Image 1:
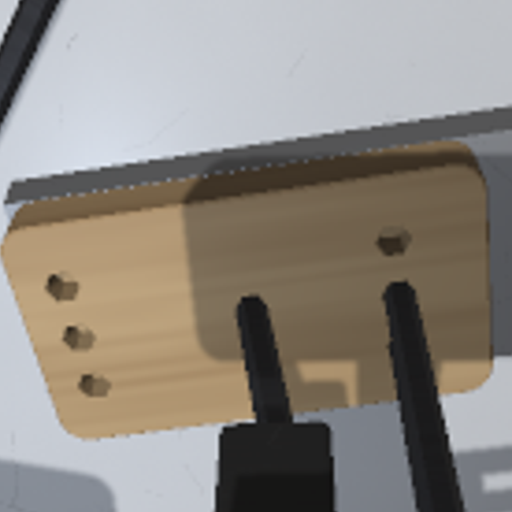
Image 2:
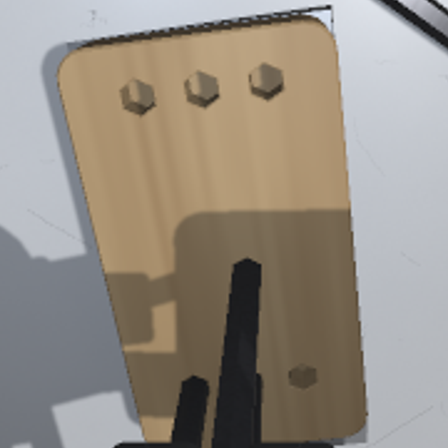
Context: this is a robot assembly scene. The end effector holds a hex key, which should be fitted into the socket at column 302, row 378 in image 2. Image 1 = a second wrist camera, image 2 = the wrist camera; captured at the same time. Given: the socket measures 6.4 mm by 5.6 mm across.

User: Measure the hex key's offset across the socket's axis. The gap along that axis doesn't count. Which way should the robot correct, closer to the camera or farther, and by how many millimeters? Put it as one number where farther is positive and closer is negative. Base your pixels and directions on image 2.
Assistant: +26 mm
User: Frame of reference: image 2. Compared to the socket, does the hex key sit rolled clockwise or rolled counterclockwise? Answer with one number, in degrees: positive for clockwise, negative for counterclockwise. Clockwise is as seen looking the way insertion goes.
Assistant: 7
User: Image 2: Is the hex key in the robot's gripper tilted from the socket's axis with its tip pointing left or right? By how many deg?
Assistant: 1° right
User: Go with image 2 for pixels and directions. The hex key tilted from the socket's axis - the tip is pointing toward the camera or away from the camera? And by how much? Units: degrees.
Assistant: 7° toward
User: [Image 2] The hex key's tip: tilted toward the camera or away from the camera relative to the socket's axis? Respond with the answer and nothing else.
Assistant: Toward
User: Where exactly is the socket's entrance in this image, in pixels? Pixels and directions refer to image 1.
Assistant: (394, 241)
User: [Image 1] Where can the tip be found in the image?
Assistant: (251, 306)
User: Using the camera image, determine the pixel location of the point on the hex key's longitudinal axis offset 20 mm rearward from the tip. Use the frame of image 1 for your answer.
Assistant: (263, 369)
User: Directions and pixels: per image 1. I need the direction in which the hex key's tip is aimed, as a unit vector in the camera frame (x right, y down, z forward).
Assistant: [-0.13, -0.61, 0.78]
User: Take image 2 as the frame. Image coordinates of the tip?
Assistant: (247, 270)
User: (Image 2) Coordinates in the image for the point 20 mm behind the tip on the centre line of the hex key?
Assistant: (241, 338)
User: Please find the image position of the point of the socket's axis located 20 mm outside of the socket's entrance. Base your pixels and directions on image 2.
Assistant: (307, 444)
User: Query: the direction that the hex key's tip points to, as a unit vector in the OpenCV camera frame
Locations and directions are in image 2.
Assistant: [0.01, -0.49, 0.87]
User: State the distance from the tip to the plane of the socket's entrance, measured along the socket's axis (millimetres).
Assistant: 3
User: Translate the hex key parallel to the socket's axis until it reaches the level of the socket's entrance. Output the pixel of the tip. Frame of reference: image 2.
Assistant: (247, 263)
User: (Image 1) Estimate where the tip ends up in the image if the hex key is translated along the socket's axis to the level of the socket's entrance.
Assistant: (251, 299)
